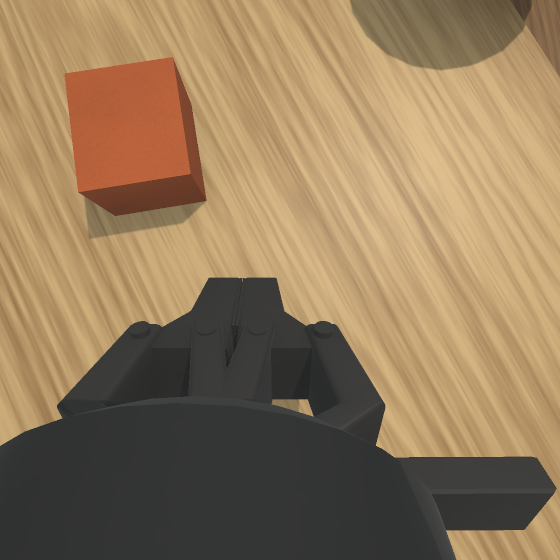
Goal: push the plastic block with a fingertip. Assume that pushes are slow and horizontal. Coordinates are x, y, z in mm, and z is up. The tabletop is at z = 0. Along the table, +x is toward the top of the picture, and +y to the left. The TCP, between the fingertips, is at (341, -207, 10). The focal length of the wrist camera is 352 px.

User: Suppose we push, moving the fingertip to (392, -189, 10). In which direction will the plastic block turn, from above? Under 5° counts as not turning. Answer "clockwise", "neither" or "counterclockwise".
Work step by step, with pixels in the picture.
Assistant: The push goes from (243, 301) to (189, 143).
In the picture, it goes mostly up.
The center of mass is at (141, 142).
The push's line passes right of the center of mass.
Pushing up, right of the center of mass, turns it counterclockwise.
Answer: counterclockwise

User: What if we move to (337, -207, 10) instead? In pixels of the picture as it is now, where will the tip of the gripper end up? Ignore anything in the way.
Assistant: (243, 314)

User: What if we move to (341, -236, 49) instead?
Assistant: (372, 291)

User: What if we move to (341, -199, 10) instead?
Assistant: (216, 301)
